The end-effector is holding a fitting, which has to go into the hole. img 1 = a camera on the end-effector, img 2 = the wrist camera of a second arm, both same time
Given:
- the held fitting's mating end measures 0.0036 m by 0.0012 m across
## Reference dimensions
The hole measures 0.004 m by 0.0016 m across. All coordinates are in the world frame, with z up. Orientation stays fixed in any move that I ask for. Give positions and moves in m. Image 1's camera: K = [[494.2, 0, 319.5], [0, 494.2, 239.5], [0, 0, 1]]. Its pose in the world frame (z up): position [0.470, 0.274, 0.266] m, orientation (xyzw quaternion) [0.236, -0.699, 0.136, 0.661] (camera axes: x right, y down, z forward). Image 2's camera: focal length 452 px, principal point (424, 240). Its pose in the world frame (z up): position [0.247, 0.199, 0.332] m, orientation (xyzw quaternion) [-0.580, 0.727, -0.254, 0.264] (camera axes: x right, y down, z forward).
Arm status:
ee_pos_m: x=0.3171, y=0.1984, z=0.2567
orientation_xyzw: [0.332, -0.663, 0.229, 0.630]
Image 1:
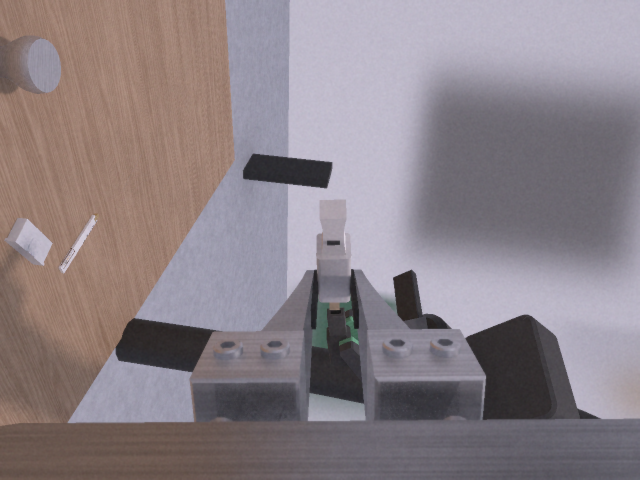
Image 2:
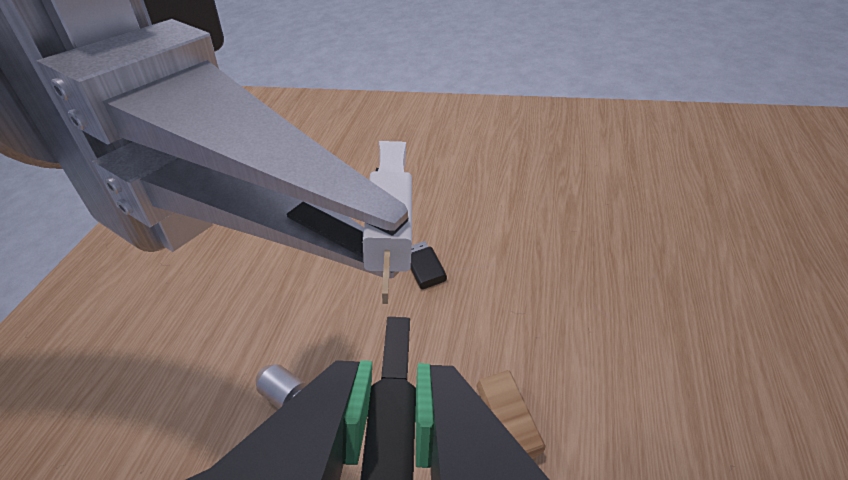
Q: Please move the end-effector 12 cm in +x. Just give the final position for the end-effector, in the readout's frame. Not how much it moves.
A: x=0.4371, y=0.1984, z=0.2567
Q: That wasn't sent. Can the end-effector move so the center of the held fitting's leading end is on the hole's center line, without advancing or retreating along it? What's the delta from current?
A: x=-0.0006, y=-0.0030, z=-0.0006
